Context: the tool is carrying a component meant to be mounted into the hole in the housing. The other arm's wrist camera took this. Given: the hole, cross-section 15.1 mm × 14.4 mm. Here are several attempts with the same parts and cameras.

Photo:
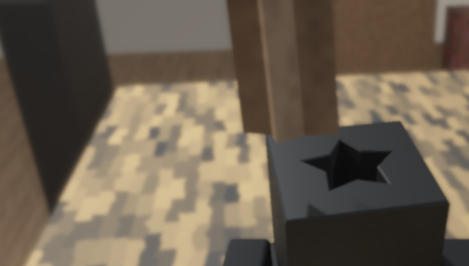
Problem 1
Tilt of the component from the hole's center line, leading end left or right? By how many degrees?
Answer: 4 degrees right

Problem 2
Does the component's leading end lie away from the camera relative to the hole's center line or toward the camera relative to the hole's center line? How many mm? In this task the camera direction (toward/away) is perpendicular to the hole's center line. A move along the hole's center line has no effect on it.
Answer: 6.5 mm toward

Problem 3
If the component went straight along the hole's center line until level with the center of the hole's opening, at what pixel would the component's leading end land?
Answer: (298, 187)

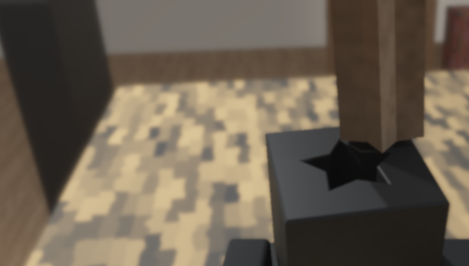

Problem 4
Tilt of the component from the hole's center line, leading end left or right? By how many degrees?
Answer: 5 degrees right

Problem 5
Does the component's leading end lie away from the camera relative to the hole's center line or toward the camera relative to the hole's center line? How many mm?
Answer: 8.8 mm away

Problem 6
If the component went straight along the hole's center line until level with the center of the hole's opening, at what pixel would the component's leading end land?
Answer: (381, 137)

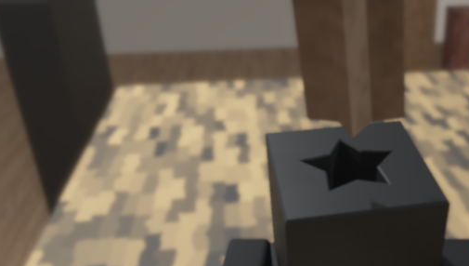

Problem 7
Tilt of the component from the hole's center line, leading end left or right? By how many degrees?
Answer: 5 degrees right

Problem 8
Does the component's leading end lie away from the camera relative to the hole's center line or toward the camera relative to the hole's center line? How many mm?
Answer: 2.4 mm toward

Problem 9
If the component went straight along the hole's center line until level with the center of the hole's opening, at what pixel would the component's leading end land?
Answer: (355, 172)

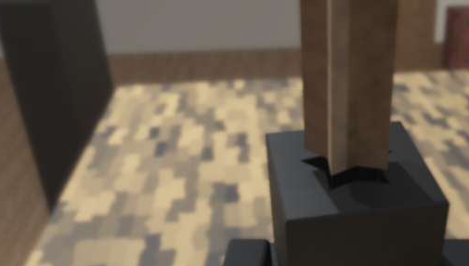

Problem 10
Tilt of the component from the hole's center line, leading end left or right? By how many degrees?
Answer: 0 degrees

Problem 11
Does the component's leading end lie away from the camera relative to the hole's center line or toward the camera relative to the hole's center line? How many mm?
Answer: 0.0 mm

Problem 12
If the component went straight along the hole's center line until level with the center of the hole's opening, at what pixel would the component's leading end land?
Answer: (350, 163)

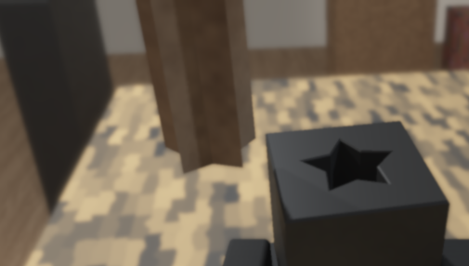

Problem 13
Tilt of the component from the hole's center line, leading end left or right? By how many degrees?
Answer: 0 degrees

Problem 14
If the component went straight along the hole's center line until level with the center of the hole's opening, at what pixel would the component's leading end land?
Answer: (214, 167)

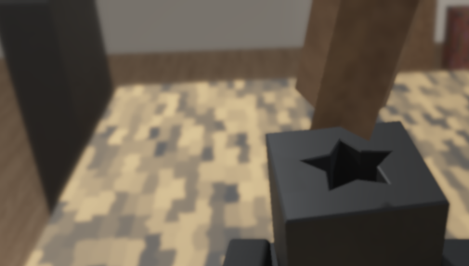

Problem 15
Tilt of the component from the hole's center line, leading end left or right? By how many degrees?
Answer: 12 degrees left

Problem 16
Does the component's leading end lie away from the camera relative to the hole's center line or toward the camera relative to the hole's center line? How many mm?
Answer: 1.2 mm toward

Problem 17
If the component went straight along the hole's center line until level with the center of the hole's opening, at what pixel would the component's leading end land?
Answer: (339, 167)
